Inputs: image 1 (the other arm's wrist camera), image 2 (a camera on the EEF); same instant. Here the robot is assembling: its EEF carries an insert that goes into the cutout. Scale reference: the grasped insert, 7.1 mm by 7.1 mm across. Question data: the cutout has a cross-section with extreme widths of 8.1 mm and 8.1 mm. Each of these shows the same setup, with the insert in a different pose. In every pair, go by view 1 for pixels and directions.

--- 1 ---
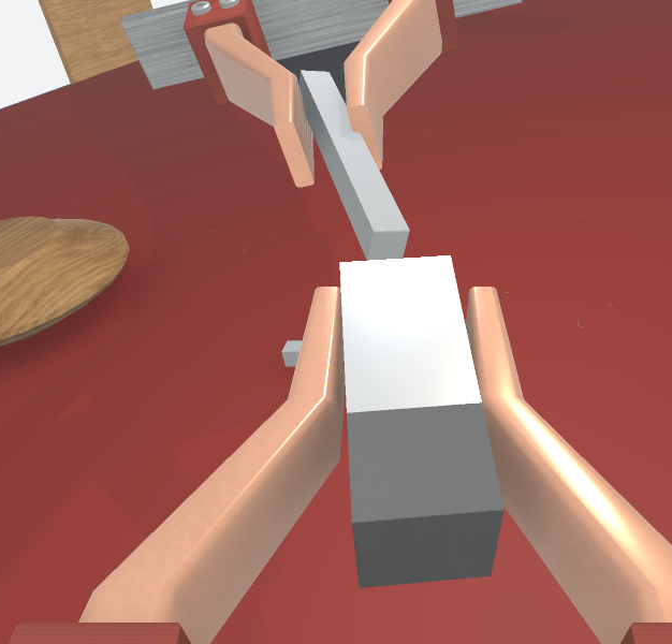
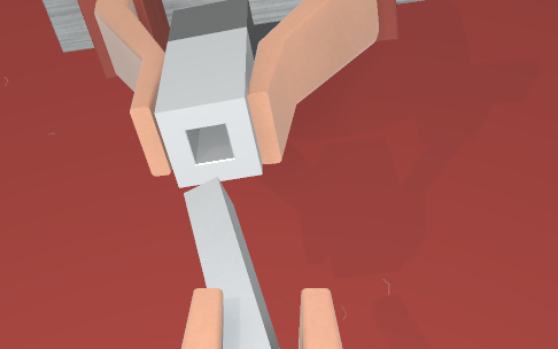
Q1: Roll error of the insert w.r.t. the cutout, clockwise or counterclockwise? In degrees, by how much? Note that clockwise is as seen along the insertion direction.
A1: 12° counterclockwise
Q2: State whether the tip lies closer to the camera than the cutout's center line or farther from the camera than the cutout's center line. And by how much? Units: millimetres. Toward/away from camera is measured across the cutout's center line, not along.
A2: 2 mm farther
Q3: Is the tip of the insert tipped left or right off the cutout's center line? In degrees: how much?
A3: 12° right
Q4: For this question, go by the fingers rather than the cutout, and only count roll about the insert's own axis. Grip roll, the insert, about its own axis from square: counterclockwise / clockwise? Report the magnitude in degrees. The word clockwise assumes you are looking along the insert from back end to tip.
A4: 23° counterclockwise

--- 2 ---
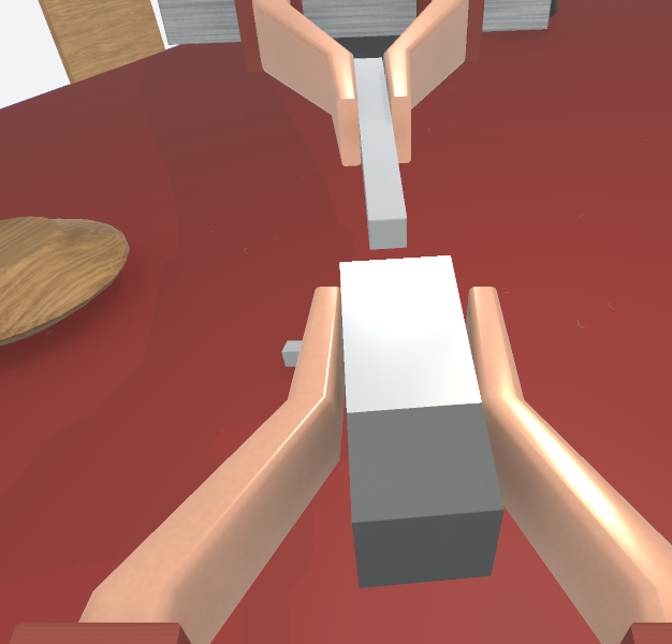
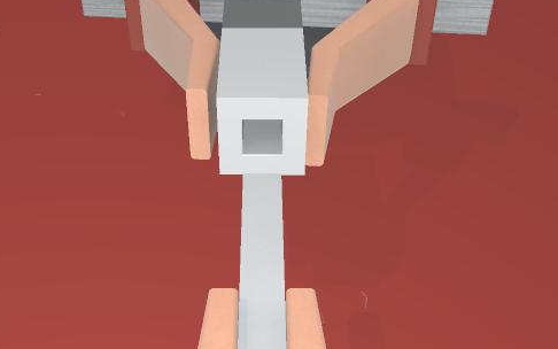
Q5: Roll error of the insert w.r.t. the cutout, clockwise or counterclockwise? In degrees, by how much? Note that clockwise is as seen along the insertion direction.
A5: 0°
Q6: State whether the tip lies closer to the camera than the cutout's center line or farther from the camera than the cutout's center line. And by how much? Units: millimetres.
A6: 0 mm
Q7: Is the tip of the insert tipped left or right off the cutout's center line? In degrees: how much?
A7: 0°
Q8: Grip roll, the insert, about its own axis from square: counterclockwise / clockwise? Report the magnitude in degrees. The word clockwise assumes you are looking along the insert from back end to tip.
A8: 0°

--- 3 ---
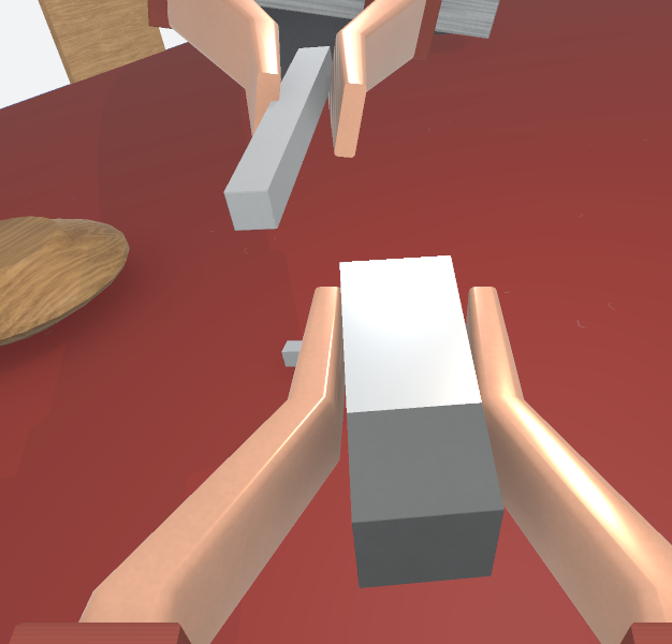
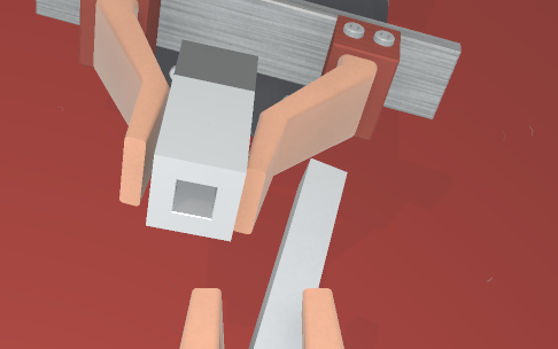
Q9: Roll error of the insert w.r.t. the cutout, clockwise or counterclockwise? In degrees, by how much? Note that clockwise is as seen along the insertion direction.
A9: 5° clockwise
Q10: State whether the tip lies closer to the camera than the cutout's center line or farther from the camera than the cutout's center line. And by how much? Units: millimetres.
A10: 14 mm closer
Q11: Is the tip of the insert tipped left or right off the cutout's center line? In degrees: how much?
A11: 10° left
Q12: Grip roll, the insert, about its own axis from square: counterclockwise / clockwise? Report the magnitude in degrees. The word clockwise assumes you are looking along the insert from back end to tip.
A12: 16° clockwise
